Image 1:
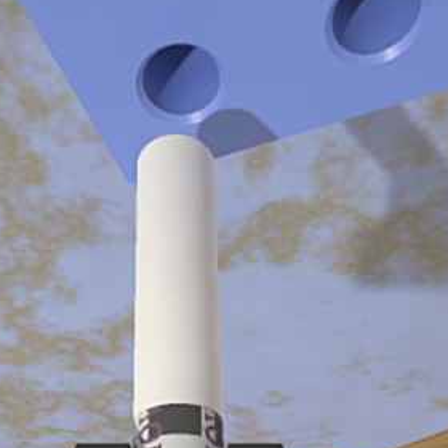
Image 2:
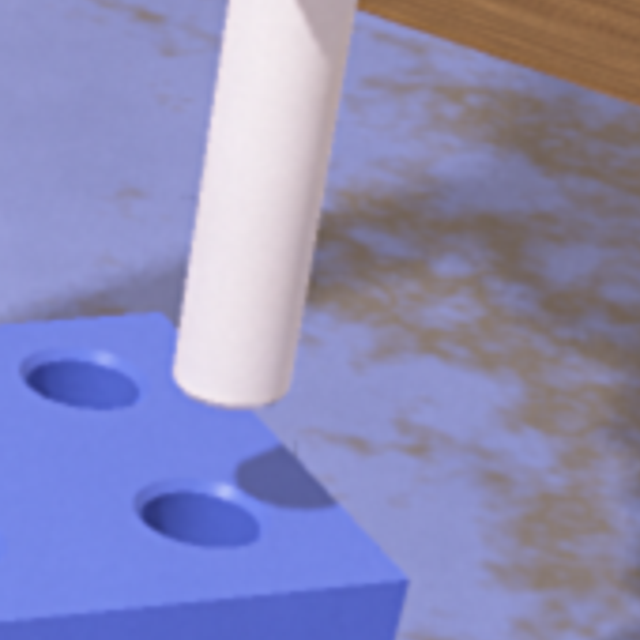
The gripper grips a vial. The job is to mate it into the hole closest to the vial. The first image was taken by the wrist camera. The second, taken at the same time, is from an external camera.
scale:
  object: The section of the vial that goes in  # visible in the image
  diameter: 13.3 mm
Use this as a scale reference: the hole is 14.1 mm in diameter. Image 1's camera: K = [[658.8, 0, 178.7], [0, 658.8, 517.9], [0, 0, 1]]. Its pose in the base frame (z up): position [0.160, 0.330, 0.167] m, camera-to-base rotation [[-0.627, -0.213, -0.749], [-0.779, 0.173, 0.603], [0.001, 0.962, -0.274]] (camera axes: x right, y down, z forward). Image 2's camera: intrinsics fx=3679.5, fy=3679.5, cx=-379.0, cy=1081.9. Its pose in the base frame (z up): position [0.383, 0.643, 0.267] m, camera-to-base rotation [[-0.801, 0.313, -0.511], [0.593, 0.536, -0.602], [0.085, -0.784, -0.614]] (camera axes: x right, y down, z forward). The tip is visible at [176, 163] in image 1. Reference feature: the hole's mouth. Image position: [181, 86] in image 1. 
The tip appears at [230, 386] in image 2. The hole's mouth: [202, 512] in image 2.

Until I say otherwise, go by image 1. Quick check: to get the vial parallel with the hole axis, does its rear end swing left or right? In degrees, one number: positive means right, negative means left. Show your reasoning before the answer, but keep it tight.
Tip at [176, 163]
50 mm back along its center line: [178, 424]
If it were straight, that would be at [176, 430]
The difference has a component of 2.1 px right
At about 6.62 px/mm, that's 2.1 / 6.62 = 0.3 mm
Its rear end leans asin(0.3 / 50) = 0° that way
Answer: 0
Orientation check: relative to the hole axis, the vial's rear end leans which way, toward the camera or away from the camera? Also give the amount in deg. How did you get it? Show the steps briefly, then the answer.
Tip at [176, 163]
50 mm back along its center line: [178, 424]
If it were straight, that would be at [176, 430]
The difference has a component of 5.3 px toward the camera
At about 2.69 px/mm, that's 5.3 / 2.69 = 2.0 mm
Its rear end leans asin(2.0 / 50) = 2° that way, so its tip points away from the camera
Answer: toward, 2 degrees
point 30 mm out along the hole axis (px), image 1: [181, 226]
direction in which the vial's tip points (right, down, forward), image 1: [-0.01, -0.95, 0.31]
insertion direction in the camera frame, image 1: [0.00, -0.96, 0.27]
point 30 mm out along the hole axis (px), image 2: [251, 278]
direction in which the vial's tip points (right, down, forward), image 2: [-0.05, 0.79, 0.61]
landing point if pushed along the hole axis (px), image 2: [203, 516]
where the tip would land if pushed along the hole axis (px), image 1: [176, 86]
